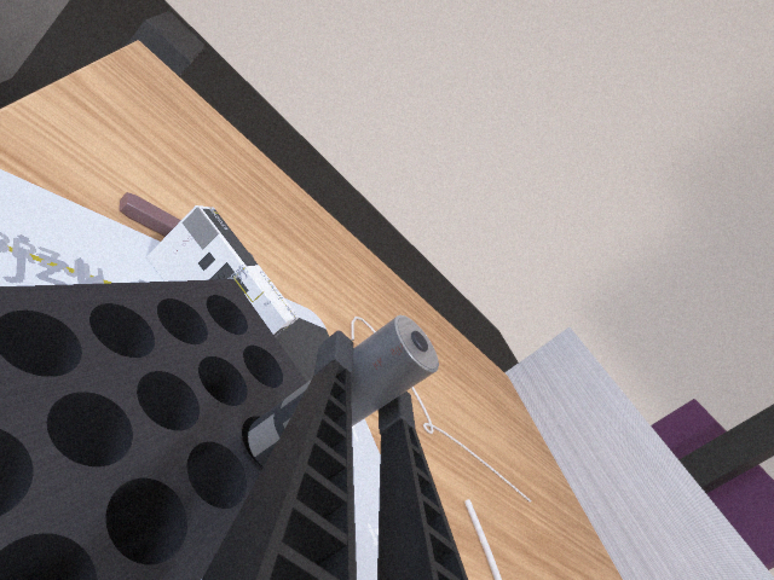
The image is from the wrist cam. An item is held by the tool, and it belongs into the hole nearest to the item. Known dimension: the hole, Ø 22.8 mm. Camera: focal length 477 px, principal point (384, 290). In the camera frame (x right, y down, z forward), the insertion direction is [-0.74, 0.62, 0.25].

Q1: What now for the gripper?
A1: Tilt the item's tail end 3 deg toward the top of the picture and 6 deg to the far side, pivoting on its tip. Move the item 2 mm toward the top of the picture and 4 mm to the far side. Then guide it straight in.
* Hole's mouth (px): (266, 442)
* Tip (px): (271, 444)
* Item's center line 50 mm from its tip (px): (371, 375)
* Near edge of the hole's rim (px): (250, 455)
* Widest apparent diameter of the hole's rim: 61 px
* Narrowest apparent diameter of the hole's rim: 38 px
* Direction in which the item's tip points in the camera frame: [-0.74, 0.57, 0.36]
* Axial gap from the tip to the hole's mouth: 4 mm
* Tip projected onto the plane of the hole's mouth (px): (263, 451)
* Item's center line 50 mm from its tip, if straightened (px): (372, 364)
